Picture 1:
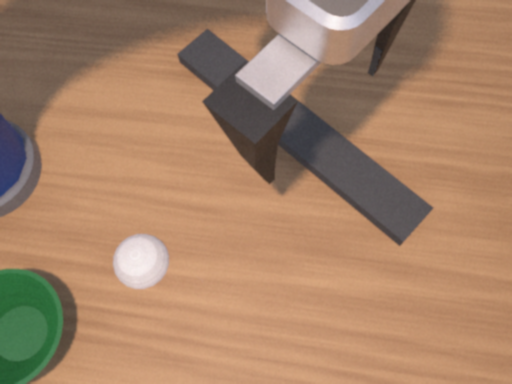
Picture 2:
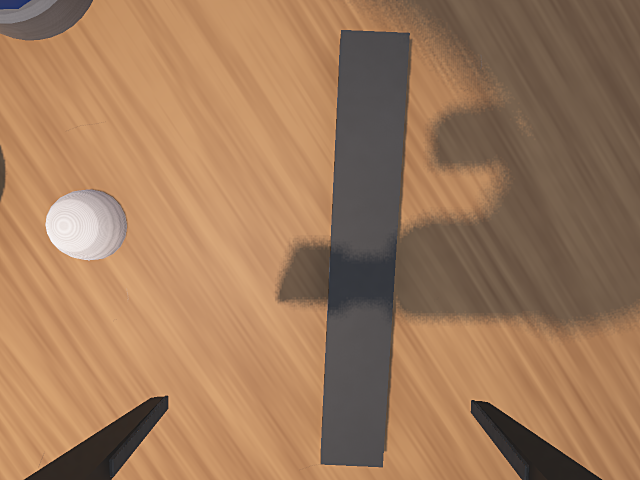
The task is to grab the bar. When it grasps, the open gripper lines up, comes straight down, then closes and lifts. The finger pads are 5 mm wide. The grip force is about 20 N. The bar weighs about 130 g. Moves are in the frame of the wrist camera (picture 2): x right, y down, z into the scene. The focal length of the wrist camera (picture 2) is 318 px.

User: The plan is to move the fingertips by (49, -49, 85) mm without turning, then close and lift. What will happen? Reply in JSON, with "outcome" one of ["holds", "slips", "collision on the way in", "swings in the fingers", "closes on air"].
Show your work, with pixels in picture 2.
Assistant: Open fingertips: (313, 252) and (483, 254)
Their height above the table: 8 mm
Way in: clear.
The fingers overlap it by 6 mm from their tips.
Width at the pads: 38 mm
Once gripped, the pads press on it head-on.
Weight: about 130 g
Center of mass: (361, 258), 4 mm horizontally from the middle of where it's gripped
The pads can hold that.
Answer: {"outcome": "holds"}
